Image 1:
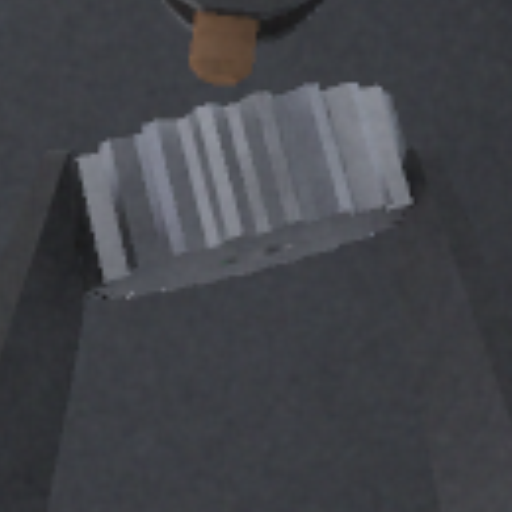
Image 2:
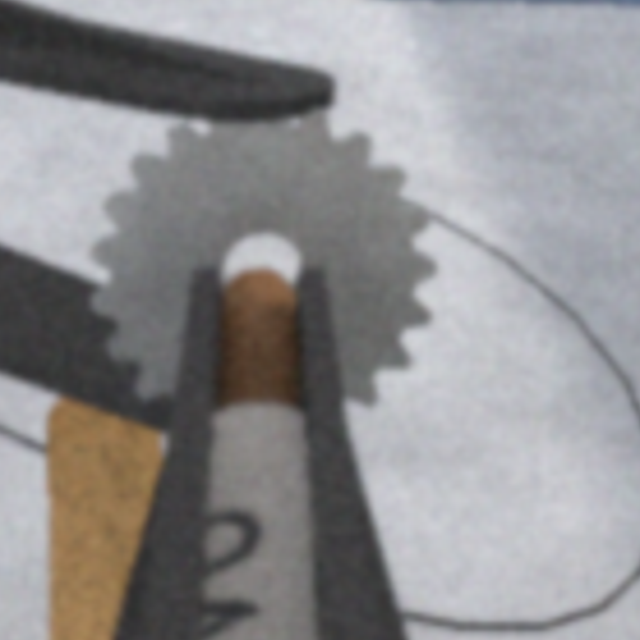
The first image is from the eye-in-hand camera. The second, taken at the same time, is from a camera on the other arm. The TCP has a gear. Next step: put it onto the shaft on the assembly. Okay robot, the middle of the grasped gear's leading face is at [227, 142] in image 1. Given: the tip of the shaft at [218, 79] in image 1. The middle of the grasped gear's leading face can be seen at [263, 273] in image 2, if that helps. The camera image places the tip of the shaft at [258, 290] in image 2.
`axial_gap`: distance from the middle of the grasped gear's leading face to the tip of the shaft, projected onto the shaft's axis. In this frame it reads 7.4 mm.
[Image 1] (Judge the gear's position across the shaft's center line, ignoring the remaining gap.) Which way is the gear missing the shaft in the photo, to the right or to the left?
It's missing it to the right.
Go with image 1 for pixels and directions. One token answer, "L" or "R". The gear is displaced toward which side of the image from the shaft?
R
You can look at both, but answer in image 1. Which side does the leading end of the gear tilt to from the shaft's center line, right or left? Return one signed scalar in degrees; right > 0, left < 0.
-21
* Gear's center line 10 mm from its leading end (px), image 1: [248, 223]
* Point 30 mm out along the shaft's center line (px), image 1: [185, 332]
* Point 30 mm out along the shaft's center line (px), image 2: [258, 178]
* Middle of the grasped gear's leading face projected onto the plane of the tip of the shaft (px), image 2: [263, 305]
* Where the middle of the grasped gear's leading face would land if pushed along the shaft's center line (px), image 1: [234, 83]
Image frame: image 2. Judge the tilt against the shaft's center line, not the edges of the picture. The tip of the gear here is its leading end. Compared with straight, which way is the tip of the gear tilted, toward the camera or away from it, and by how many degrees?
Toward the camera, 21°
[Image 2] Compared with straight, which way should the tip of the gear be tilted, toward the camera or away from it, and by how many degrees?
Away from the camera, 21°
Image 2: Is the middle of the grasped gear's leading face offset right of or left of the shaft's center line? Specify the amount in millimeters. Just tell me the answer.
Right, 1 mm
